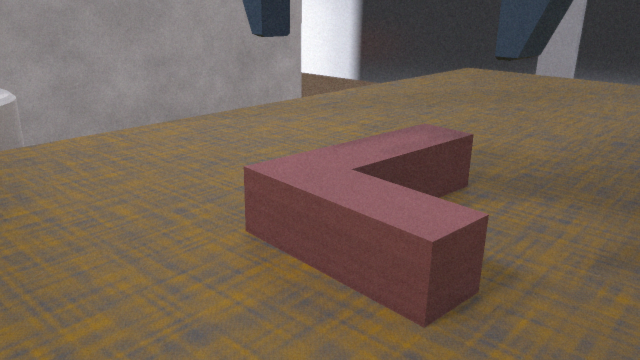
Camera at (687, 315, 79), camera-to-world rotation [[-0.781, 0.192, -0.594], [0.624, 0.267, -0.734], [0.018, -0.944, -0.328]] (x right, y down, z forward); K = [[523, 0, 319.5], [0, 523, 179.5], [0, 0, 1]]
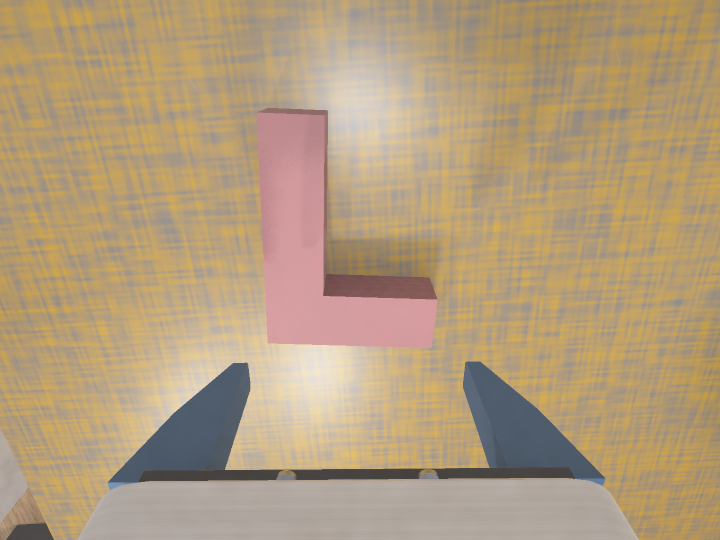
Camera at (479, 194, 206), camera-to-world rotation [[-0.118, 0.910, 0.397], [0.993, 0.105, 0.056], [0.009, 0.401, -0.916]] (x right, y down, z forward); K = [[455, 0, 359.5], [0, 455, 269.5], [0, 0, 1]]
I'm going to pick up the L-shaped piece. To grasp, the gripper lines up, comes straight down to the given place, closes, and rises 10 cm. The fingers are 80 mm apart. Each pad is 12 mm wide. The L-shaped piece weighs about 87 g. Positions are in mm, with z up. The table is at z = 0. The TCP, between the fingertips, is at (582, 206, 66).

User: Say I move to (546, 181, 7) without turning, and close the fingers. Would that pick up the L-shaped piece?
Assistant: Yes

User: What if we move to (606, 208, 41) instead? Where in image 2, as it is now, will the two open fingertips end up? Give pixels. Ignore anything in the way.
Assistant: (265, 384) and (444, 383)

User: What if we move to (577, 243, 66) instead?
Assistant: (348, 373) and (562, 371)

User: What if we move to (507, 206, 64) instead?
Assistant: (256, 173) and (512, 172)

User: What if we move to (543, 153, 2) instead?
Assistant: (163, 209) and (337, 208)

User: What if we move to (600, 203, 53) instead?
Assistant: (246, 390) and (438, 388)

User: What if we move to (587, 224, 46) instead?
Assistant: (301, 358) and (491, 357)

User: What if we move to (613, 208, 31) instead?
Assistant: (267, 383) and (437, 381)

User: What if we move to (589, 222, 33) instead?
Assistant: (300, 345) and (478, 344)
